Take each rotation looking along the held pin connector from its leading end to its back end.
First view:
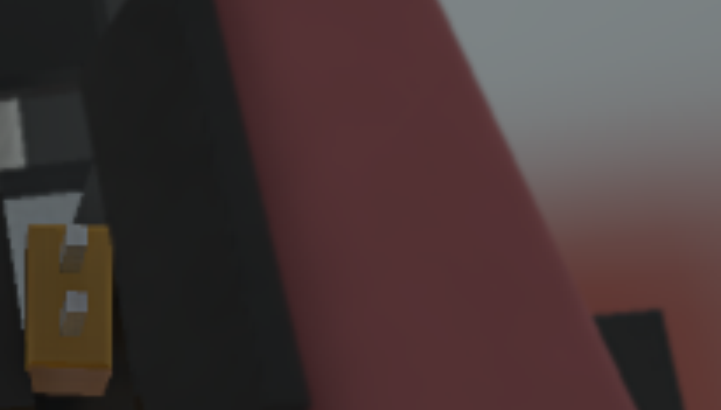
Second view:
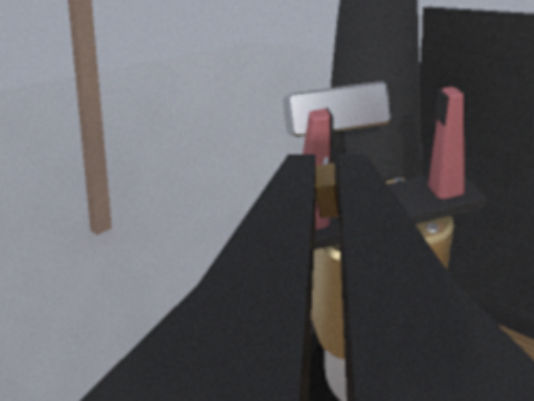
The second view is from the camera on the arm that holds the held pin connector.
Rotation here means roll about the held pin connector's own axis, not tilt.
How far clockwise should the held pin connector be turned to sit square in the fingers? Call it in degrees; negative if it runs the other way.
-8.6
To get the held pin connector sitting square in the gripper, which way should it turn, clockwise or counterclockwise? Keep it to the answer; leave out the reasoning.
counterclockwise
